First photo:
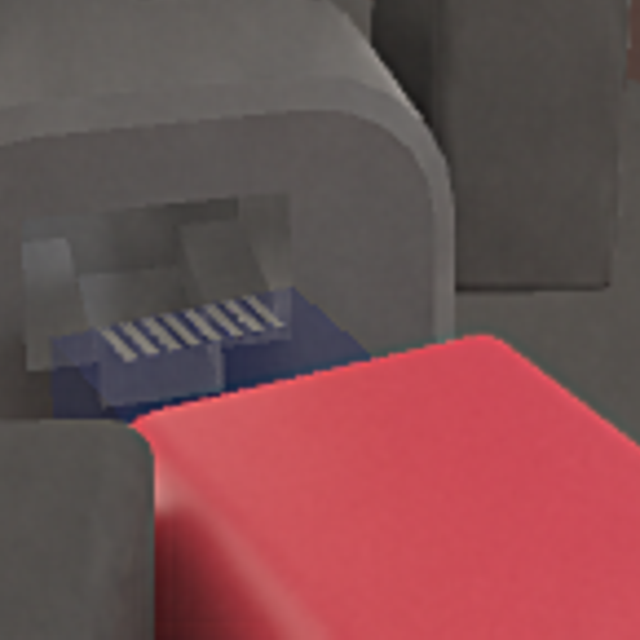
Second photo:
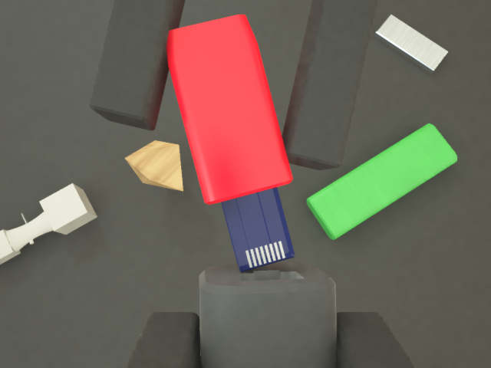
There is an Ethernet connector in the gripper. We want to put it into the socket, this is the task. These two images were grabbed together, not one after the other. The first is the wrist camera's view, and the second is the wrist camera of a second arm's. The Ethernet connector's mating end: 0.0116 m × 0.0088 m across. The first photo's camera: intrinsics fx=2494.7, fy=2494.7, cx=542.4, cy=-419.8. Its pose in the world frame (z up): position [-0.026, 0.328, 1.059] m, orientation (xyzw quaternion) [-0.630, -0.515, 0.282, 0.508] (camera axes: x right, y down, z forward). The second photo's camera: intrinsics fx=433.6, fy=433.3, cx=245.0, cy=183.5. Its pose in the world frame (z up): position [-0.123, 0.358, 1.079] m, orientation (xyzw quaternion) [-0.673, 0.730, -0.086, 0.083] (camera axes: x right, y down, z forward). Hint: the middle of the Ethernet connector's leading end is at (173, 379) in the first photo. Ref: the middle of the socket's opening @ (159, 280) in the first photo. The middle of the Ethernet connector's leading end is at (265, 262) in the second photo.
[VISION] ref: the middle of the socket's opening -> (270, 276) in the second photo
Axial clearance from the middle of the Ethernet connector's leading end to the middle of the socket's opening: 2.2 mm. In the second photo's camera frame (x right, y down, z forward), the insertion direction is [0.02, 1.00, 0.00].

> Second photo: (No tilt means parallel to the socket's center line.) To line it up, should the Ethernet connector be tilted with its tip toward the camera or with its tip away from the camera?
Tilt it 2° with its tip toward the camera.
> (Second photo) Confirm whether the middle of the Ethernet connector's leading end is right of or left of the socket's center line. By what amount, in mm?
0.8 mm left
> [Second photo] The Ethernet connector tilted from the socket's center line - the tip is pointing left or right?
Right
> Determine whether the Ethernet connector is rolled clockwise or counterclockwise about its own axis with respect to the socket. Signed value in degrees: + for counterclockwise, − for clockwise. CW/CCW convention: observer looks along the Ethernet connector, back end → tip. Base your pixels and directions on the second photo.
-1
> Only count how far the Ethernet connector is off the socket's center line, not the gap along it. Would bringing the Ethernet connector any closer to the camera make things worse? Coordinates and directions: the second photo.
No
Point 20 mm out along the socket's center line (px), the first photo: (231, 487)
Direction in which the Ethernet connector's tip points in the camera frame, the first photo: [-0.50, -0.12, 0.86]
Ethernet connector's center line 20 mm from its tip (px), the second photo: (241, 170)
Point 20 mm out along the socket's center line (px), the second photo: (268, 176)
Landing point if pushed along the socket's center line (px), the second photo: (266, 272)
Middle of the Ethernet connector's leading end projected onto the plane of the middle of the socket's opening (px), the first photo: (166, 358)
